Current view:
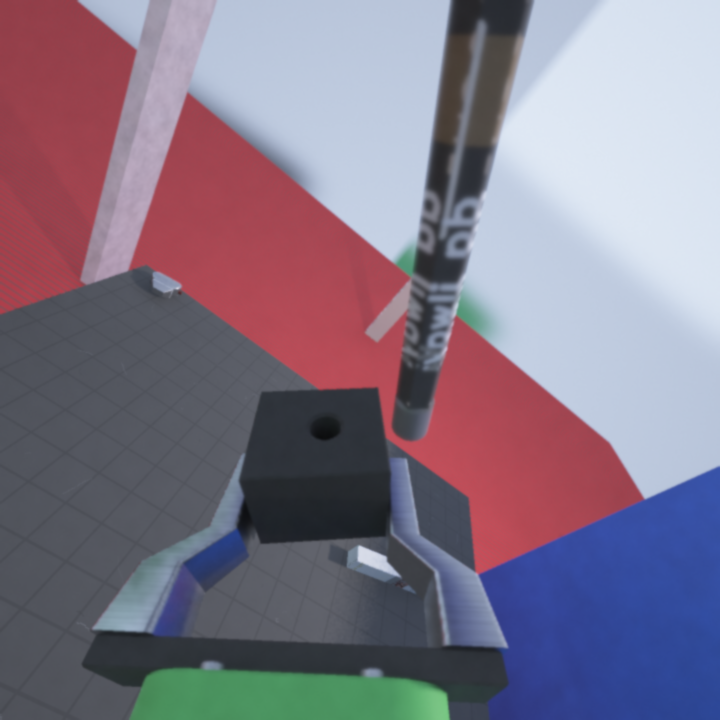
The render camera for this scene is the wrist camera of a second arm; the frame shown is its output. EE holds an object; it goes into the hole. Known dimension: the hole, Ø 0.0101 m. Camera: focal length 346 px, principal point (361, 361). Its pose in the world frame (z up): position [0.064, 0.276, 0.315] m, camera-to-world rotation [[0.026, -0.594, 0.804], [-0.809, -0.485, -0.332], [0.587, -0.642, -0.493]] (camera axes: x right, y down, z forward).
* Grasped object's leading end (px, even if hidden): (408, 428)
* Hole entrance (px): (325, 425)
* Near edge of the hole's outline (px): (323, 438)
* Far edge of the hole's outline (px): (326, 414)
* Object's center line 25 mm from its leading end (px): (422, 359)
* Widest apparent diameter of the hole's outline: 32 px
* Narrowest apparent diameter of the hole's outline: 24 px
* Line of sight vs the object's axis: 38 degrees
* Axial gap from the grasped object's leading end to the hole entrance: 12 mm
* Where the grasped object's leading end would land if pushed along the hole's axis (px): (405, 455)

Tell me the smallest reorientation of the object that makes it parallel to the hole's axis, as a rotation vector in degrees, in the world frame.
[-2, 5, -3]

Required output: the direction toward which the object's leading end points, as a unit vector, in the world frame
[0.11, -0.56, -0.82]

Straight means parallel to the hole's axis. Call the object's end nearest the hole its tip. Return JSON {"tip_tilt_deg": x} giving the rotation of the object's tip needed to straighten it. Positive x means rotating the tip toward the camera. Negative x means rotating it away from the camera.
{"tip_tilt_deg": 6}

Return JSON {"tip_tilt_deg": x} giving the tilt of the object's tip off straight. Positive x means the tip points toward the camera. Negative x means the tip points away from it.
{"tip_tilt_deg": -6}

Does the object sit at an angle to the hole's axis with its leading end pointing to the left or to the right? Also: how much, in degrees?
1 degree left

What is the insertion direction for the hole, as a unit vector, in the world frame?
[0.00, -0.59, -0.81]

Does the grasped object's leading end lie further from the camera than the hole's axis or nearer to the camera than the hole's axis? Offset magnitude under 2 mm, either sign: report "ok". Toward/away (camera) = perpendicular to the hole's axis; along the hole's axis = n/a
Nearer

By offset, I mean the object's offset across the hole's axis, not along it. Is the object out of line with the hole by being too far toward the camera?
Yes
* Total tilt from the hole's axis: 6 degrees
